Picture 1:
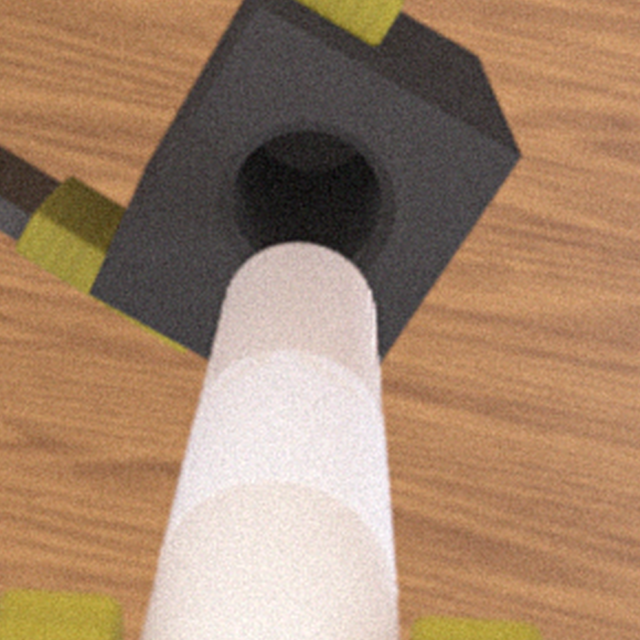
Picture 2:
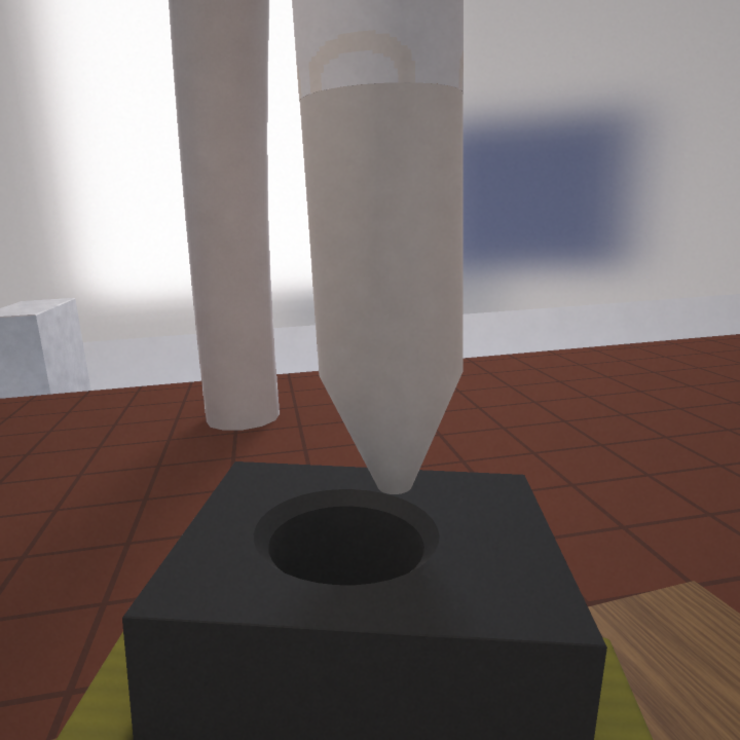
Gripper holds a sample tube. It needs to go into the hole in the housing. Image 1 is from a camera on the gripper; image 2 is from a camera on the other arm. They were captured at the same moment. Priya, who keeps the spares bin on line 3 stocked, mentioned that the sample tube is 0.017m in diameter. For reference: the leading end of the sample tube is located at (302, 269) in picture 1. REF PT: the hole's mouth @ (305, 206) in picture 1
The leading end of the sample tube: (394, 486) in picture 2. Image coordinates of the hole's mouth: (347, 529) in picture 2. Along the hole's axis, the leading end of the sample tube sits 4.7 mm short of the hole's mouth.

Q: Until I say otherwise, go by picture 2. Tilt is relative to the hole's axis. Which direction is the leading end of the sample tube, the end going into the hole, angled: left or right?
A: right

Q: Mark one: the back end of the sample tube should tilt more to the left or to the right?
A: right

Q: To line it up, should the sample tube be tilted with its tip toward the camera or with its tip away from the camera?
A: Tilt it 2° with its tip toward the camera.

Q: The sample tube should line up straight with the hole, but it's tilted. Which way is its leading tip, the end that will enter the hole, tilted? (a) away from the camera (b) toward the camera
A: a

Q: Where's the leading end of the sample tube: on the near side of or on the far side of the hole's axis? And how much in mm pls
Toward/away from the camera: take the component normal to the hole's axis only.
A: far side, 2.8 mm

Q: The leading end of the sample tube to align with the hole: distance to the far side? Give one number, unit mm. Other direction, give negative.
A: -2.8
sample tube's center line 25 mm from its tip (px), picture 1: (296, 350)
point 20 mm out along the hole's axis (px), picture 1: (301, 272)
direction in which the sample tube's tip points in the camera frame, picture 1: [0.09, -0.18, 0.98]
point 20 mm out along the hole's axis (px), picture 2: (349, 372)
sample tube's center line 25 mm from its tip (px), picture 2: (387, 288)
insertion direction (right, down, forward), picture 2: [-0.02, 0.97, 0.24]
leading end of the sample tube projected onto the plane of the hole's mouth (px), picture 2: (393, 520)
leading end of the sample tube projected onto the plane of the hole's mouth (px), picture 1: (303, 254)
